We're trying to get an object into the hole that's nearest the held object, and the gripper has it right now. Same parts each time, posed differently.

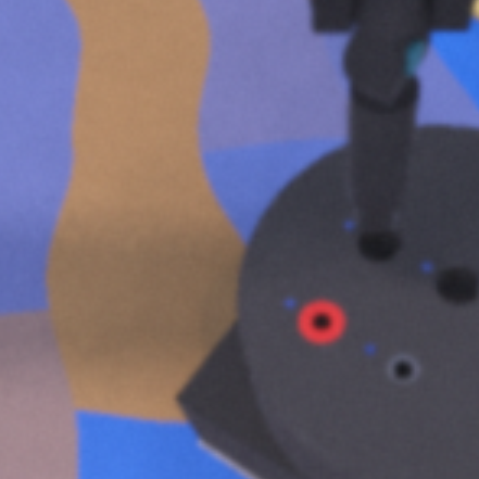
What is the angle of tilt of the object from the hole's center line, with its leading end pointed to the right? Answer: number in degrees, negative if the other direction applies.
0.8

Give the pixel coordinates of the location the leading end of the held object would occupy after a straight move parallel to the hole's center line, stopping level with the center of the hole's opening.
(372, 242)

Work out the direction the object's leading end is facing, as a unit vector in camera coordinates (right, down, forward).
[0.02, 0.43, 0.90]

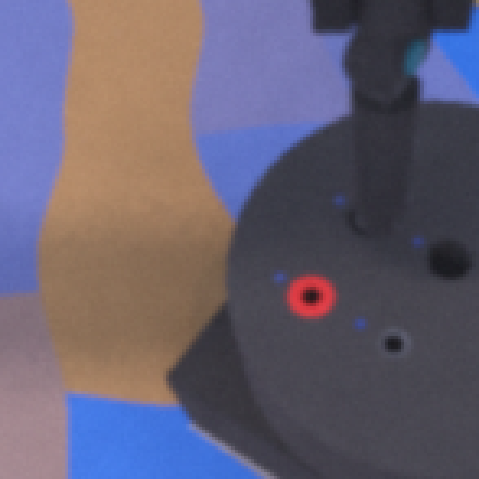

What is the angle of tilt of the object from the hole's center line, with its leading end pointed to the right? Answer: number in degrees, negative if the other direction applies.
1.7

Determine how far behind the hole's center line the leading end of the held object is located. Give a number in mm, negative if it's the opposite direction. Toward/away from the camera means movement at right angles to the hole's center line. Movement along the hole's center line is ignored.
-5.2

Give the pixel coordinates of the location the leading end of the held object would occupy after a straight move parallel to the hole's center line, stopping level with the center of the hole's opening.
(377, 237)

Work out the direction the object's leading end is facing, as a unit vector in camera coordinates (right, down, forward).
[0.03, 0.45, 0.89]

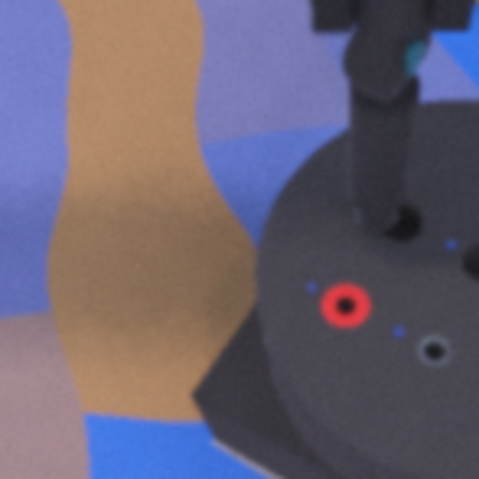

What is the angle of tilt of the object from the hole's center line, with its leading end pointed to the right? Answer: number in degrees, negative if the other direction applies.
0.8

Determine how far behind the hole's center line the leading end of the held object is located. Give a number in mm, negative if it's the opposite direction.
-1.2

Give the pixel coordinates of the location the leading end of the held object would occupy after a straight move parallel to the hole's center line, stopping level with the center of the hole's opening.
(375, 223)

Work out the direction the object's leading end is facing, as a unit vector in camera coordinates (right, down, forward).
[0.02, 0.43, 0.90]
